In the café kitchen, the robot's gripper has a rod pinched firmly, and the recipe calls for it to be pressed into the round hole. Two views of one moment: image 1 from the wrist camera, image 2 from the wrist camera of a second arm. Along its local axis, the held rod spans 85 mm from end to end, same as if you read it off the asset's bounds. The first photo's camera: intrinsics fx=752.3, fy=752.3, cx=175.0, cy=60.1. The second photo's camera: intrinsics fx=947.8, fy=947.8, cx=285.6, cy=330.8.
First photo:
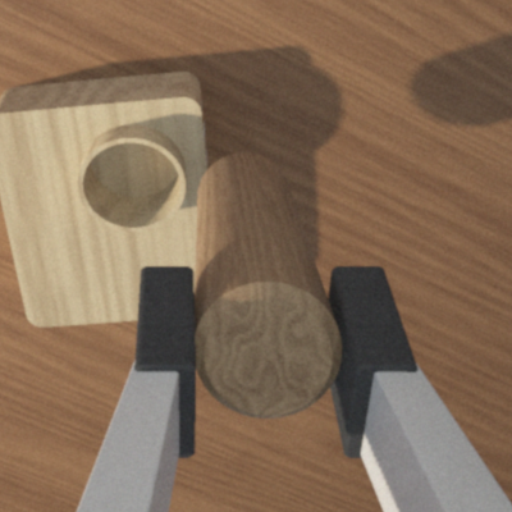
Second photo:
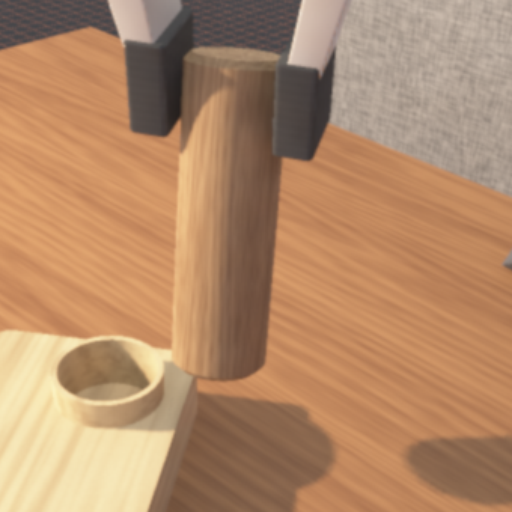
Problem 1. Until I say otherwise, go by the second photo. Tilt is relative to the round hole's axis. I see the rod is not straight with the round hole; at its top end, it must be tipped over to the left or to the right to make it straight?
It must be tipped to the left.
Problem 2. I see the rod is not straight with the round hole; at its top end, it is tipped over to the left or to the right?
It is tipped to the right.
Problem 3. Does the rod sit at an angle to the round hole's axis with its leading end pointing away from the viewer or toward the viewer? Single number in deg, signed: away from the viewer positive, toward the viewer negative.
-12
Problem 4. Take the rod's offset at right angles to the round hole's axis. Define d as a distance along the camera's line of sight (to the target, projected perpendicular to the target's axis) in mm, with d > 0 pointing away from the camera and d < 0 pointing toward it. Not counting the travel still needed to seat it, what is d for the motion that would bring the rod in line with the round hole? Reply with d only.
9.4
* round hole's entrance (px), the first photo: (131, 186)
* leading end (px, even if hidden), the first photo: (243, 195)
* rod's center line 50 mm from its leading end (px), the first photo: (254, 270)
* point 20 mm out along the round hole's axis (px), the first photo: (126, 224)
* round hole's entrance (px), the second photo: (107, 369)
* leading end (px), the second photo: (218, 363)
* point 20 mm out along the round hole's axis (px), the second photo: (103, 312)
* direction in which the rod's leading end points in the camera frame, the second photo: [-0.08, 0.92, 0.39]
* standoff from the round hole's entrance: 8.2 mm
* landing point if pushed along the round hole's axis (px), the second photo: (217, 386)
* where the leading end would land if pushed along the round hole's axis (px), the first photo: (241, 180)
